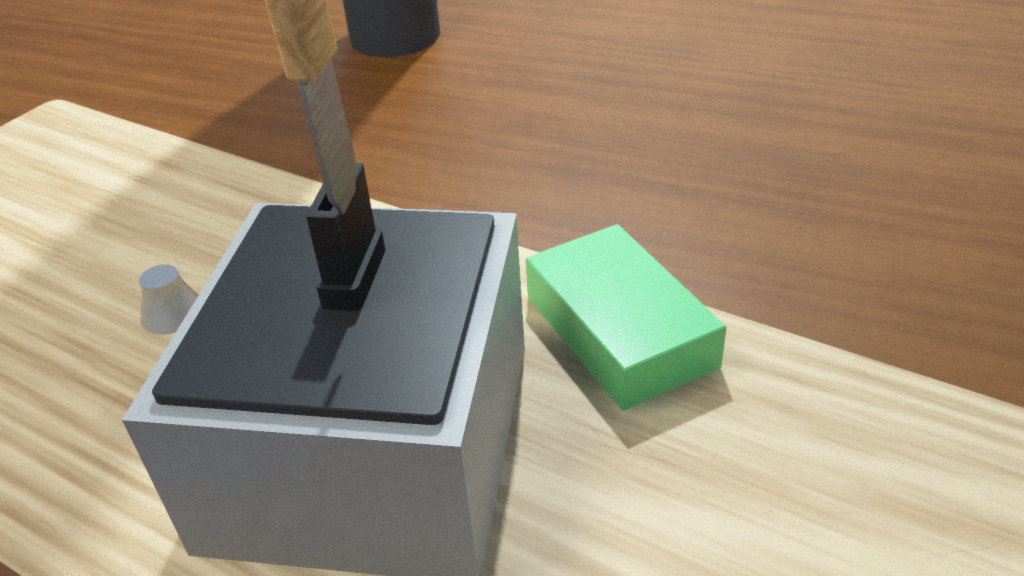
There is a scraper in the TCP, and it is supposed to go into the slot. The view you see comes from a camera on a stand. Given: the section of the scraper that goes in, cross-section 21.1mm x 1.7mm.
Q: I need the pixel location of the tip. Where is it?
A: (348, 202)

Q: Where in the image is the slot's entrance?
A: (335, 188)

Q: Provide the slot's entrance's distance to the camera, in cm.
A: 28.2 cm

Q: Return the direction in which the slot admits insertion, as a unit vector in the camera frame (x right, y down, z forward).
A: [0.05, 0.76, 0.64]

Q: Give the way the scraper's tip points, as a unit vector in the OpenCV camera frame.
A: [0.10, 0.76, 0.64]

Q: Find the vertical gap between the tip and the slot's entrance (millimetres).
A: 4.1

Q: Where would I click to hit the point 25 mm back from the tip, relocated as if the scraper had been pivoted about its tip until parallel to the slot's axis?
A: (332, 125)

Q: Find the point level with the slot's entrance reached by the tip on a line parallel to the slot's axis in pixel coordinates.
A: (350, 213)

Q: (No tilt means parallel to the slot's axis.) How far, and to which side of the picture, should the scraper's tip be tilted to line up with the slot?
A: 2° to the left

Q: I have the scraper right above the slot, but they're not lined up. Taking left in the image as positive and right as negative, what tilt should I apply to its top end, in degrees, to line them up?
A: -2°

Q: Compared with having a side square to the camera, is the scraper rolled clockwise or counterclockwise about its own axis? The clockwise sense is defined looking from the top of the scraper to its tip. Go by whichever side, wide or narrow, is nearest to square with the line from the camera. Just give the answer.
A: clockwise

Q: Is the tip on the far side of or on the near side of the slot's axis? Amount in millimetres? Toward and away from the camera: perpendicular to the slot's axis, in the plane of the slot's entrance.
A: 15.0 mm to the near side

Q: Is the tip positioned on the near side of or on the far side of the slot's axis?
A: near side

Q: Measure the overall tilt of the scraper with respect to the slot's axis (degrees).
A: 3
